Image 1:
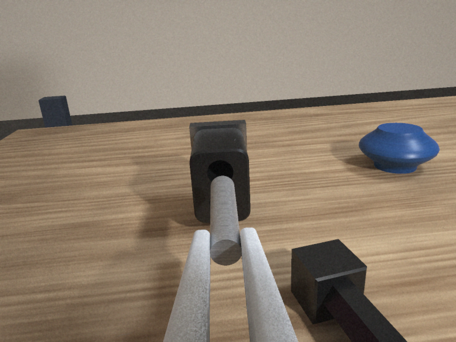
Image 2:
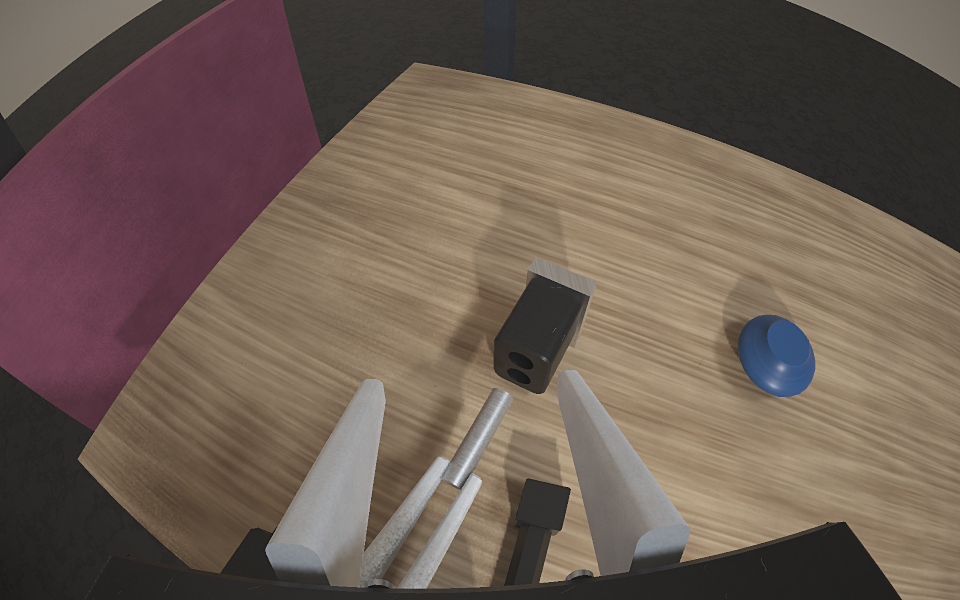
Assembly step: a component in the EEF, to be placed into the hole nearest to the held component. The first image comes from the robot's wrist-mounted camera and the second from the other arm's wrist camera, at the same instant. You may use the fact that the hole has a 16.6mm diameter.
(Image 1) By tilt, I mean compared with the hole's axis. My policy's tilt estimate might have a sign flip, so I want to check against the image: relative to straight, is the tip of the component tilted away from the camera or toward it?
The tip is tilted toward the camera.

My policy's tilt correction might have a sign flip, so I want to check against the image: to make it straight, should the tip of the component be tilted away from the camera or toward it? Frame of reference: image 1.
The tip should be tilted away from the camera.

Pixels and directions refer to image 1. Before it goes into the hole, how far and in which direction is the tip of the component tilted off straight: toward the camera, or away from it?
3.5° toward the camera

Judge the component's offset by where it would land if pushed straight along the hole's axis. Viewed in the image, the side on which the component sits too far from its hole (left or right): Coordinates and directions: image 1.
Right

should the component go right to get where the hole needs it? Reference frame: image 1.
no

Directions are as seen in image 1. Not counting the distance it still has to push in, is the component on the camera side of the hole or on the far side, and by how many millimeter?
On the camera side, 1.6 mm.
